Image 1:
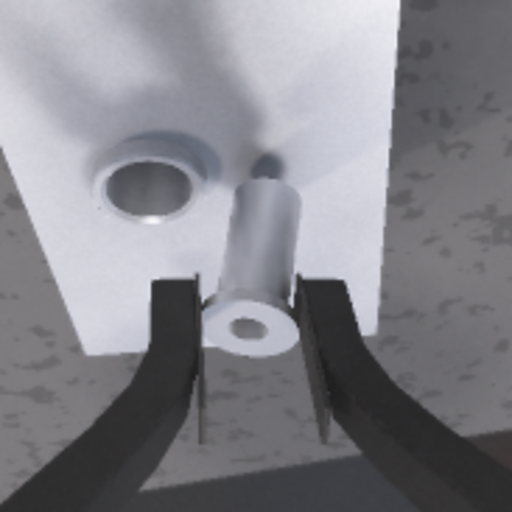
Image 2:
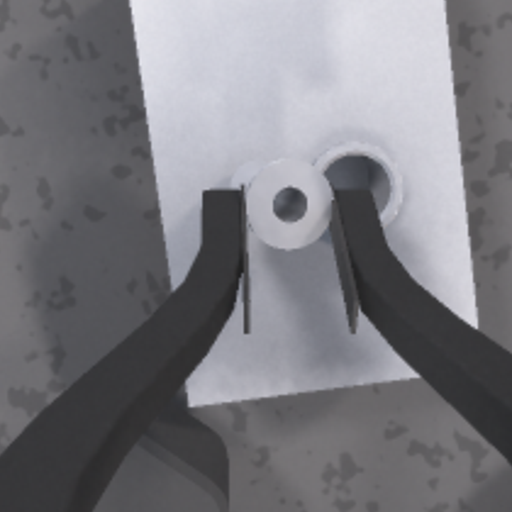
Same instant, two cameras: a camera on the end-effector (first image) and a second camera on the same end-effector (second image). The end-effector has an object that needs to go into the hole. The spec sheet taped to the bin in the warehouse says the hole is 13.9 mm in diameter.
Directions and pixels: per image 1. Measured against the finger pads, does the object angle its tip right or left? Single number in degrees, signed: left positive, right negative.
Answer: -10

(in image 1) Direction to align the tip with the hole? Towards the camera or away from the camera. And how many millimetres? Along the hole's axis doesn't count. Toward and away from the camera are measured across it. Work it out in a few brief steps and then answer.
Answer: Tip at (267, 201), hole at (149, 194)
Gap along the axis ≈ 1.1 mm
Pushed straight in, it lands at (267, 195)
Its miss has a component of 6.1 px away from the camera
Scale that way ≈ 4.02 px/mm
Offset = 6.1 / 4.02 = 1.5 mm
Answer: Towards, 1.5 mm
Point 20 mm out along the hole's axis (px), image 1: (147, 298)
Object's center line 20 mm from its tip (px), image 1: (251, 304)
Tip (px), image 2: (257, 188)
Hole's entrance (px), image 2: (355, 190)
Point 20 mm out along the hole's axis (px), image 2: (373, 203)
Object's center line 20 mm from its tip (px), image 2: (283, 201)
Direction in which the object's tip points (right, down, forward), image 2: [-0.17, -0.12, 0.98]
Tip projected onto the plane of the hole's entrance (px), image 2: (257, 187)

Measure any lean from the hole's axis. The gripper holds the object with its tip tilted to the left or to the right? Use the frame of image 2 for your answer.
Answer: The tip is tilted to the left.

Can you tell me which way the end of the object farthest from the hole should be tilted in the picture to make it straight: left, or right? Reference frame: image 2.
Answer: Left
